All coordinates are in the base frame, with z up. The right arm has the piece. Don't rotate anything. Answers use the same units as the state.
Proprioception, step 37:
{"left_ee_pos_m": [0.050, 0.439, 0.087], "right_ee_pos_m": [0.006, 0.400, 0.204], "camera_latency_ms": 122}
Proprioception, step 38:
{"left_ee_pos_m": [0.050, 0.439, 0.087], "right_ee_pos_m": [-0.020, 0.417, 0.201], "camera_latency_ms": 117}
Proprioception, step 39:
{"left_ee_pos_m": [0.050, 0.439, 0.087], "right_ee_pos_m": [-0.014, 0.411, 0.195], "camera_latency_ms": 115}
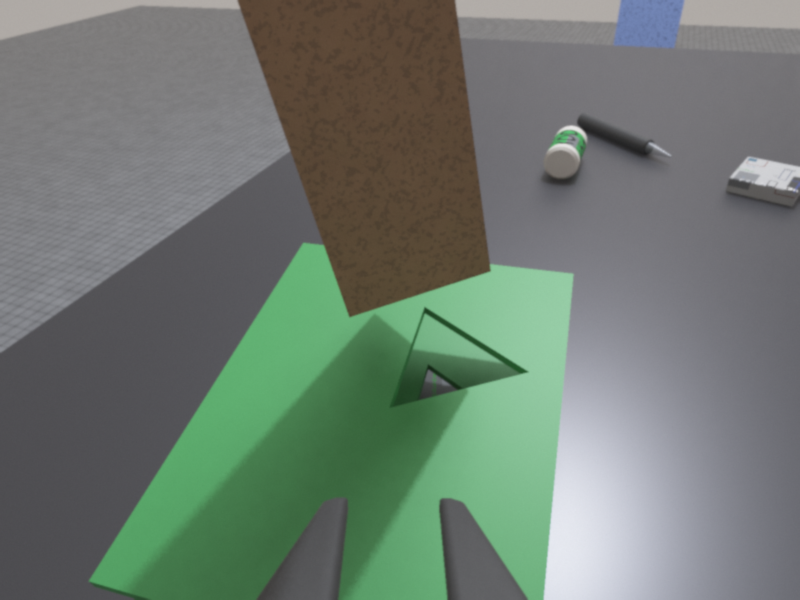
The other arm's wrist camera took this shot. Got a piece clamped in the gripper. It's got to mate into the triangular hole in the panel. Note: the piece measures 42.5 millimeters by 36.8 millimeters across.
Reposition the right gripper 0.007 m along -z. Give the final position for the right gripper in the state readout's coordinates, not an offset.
[-0.014, 0.411, 0.188]
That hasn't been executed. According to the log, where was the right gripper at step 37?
[0.006, 0.400, 0.204]
